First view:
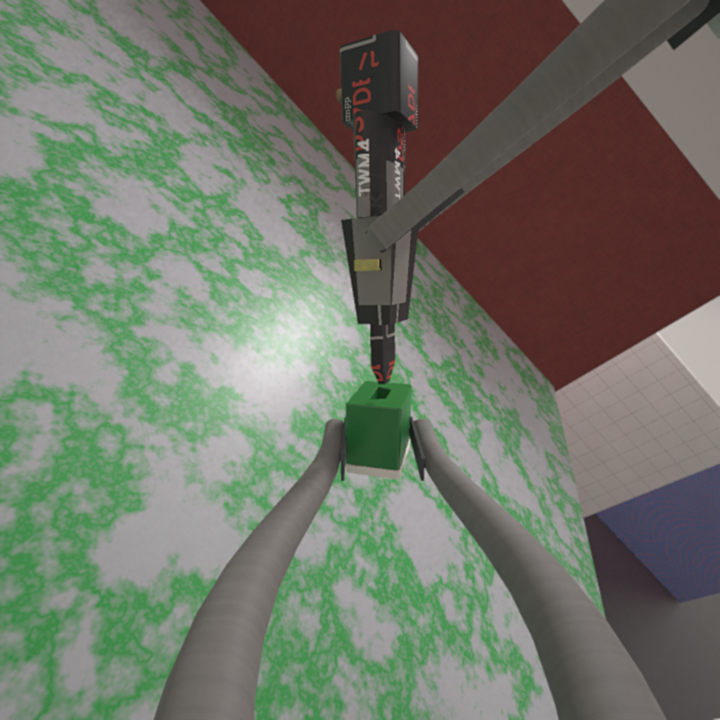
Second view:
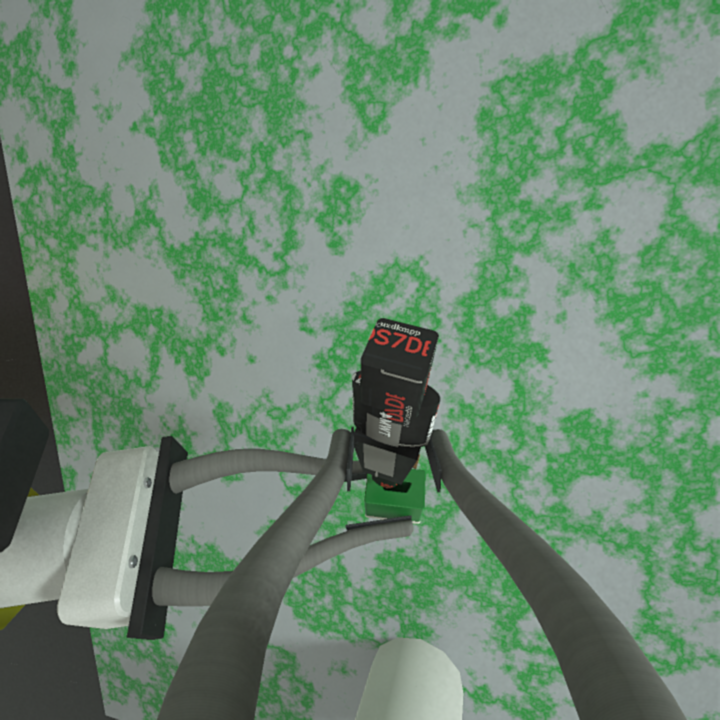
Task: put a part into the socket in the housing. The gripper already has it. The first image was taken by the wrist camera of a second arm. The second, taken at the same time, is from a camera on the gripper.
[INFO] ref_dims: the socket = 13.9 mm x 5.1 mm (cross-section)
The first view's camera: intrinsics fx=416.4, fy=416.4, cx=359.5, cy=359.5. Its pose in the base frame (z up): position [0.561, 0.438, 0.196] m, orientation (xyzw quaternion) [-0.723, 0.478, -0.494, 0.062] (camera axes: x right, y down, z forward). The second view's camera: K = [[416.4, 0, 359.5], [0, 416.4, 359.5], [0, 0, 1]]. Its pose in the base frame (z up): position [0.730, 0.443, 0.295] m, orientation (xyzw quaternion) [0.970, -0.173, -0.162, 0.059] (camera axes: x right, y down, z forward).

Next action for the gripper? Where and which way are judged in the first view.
Swing the part's rear end 2° right, pivoting on its tip. Roll it 12° counterclockwise, as seen from its rear end. Shift the part 1 mm left and 6 mm away from the camera. Then slide it straight in.
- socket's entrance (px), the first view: [381, 393]
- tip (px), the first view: [384, 382]
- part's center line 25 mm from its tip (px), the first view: [383, 304]
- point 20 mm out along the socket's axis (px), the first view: [382, 335]
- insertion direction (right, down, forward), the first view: [-0.01, 0.97, 0.24]
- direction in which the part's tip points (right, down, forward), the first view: [0.03, 0.98, 0.20]
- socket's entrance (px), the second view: [395, 485]
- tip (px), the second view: [383, 485]
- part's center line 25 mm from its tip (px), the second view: [386, 460]
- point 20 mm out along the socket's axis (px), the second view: [397, 469]
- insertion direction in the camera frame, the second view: [0.03, 0.58, 0.81]
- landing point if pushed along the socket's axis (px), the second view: [383, 489]
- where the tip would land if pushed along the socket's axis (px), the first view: [384, 398]
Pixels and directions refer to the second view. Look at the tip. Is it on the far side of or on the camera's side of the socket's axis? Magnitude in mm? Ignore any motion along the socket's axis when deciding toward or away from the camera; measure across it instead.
2 mm to the camera's side
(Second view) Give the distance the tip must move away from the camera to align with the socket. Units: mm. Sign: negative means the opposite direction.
+2
